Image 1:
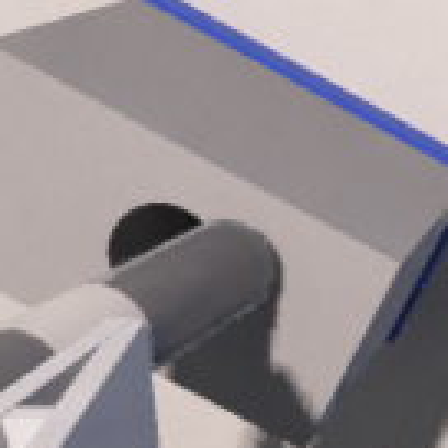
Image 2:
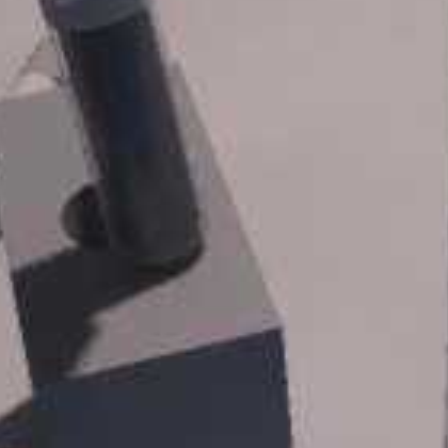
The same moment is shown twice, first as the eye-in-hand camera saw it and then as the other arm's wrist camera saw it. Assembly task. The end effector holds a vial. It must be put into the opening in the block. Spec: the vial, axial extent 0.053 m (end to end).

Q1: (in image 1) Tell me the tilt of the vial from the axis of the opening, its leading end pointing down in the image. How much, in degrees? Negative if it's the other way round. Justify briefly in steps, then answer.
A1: Leading end at [233, 263]
20 mm back along its center line: [138, 317]
If it were straight, that would be at [168, 318]
The difference has a component of 0.7 px down in the image
At about 10.25 px/mm, that's 0.7 / 10.25 = 0.1 mm
Its back end leans asin(0.1 / 20) = 0° that way
Answer: 0
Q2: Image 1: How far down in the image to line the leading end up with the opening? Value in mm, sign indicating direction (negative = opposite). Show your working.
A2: Leading end at [233, 263], opening at [164, 258]
Gap along the axis ≈ 0.8 mm
Pushed straight in, it lands at [236, 261]
Its miss has a component of 1.9 px down in the image
Scale that way ≈ 9.2 px/mm
Offset = 1.9 / 9.2 = 0.2 mm
Answer: -0.2
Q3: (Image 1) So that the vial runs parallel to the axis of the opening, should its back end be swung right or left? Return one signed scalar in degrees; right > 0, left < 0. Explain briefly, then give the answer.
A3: Leading end at [233, 263]
20 mm back along its center line: [138, 317]
If it were straight, that would be at [168, 318]
The difference has a component of 31.8 px left
At about 10.52 px/mm, that's 31.8 / 10.52 = 3.0 mm
Its back end leans asin(3.0 / 20) = 9° that way, so its leading end points right
Answer: +9
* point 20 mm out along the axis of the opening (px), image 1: [91, 312]
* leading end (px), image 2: [162, 238]
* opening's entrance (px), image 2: [117, 211]
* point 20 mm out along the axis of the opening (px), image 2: [88, 53]
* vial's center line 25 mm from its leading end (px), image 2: [103, 20]
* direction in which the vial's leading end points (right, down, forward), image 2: [0.16, 0.71, 0.69]
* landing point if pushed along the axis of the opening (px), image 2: [163, 244]
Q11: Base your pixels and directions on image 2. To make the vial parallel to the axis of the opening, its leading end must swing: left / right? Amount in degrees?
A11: left, 5°
